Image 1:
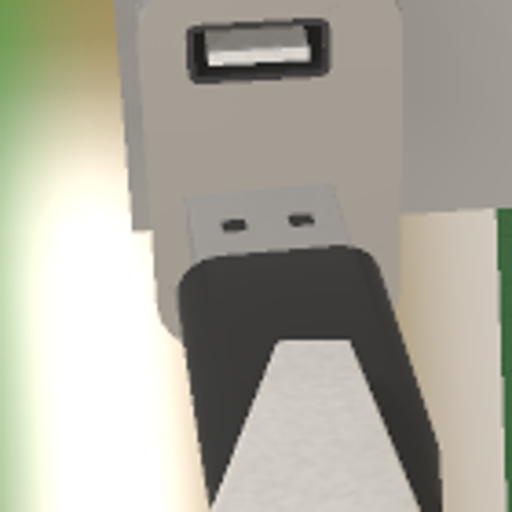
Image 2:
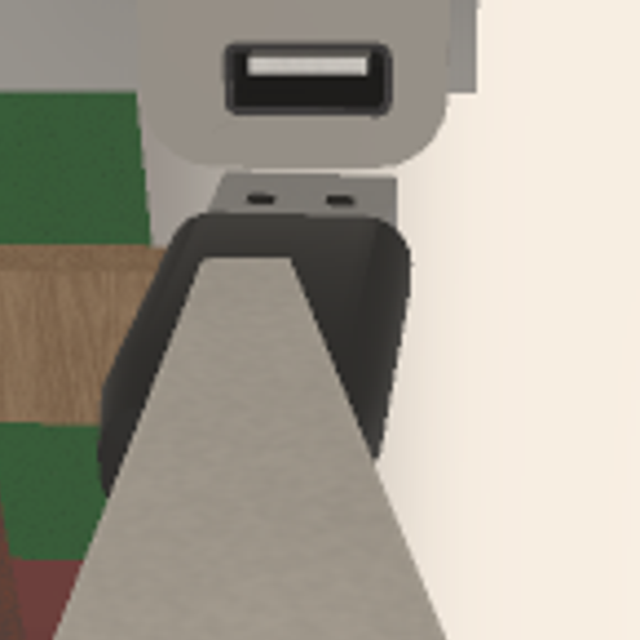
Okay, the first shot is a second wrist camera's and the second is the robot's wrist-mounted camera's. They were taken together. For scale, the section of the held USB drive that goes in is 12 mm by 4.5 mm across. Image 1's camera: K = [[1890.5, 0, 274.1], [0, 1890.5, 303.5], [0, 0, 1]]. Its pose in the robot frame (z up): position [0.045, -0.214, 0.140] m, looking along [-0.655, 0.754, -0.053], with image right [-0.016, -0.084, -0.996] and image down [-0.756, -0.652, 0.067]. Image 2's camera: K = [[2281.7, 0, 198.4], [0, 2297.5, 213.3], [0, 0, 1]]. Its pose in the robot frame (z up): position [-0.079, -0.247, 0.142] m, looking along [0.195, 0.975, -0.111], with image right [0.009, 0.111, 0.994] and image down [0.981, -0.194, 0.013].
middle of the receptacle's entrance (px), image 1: (258, 51)
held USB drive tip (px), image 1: (259, 212)
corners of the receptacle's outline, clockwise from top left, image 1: (192, 32), (322, 24), (323, 69), (195, 77)
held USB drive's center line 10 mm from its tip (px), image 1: (275, 276)
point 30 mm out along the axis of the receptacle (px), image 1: (285, 206)
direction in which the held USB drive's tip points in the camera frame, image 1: [-0.13, -0.53, 0.84]
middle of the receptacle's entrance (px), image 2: (307, 79)
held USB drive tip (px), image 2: (310, 203)
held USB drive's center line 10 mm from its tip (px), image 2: (293, 255)
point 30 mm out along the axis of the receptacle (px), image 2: (279, 202)
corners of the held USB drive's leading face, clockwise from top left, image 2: (223, 170), (398, 174), (397, 237), (224, 232)
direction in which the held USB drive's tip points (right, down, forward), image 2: [0.15, -0.33, 0.93]
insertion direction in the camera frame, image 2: [0.11, -0.34, 0.94]
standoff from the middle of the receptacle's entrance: 30.4 mm
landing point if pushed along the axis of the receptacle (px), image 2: (334, 78)
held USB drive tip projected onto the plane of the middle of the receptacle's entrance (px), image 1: (235, 53)

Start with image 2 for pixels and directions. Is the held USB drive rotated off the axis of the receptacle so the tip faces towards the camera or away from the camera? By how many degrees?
0°

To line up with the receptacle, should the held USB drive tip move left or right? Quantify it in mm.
2.1 mm left

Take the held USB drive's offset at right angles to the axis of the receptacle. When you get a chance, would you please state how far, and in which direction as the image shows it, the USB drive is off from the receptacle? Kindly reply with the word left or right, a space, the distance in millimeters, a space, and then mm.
right 2.1 mm

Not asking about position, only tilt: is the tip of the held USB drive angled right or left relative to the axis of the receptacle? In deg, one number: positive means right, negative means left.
3

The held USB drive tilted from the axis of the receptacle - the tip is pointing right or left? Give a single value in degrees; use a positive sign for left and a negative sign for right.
-3
